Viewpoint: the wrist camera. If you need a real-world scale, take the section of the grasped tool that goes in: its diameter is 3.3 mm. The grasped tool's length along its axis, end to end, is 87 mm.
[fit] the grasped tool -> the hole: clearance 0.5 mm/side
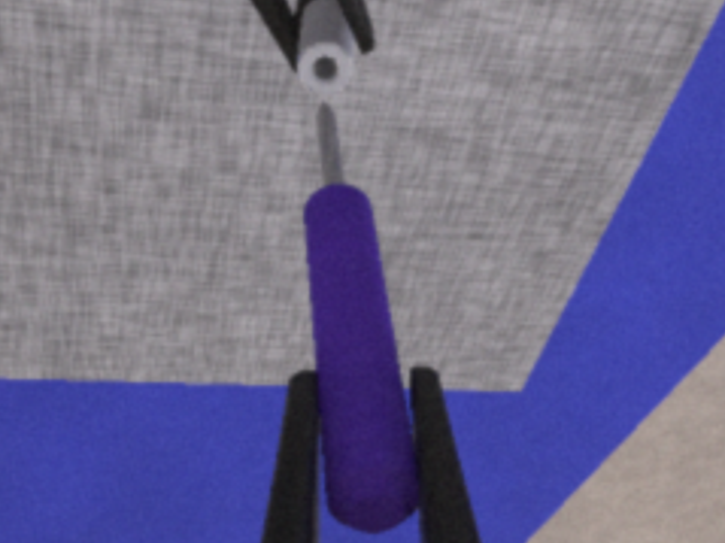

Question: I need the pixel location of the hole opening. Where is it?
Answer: (324, 69)
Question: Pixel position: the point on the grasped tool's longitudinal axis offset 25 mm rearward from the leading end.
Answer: (334, 182)
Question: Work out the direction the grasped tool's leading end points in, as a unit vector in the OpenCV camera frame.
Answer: [-0.10, -0.60, 0.80]
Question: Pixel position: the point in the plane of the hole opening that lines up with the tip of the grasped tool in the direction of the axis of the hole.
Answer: (324, 89)
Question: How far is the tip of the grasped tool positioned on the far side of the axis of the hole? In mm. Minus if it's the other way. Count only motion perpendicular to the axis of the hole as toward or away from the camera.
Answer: 3.6
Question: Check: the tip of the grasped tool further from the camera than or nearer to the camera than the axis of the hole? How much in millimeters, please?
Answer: 3.6 mm further
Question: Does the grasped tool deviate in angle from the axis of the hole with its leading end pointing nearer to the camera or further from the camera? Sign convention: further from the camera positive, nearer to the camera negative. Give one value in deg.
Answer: -2.7
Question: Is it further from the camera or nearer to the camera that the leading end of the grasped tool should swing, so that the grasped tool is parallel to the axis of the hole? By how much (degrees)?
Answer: 2.7° further
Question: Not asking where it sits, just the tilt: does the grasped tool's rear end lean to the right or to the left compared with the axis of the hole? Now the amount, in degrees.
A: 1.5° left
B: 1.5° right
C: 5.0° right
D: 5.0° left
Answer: C
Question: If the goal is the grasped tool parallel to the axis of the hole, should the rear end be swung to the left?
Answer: Yes
